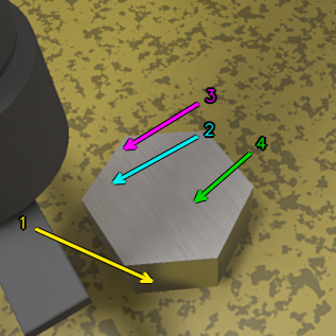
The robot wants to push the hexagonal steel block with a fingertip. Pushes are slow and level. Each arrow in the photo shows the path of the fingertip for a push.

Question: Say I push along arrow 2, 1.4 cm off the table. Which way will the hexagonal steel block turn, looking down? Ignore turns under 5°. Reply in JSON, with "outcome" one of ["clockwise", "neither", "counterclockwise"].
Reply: {"outcome": "counterclockwise"}
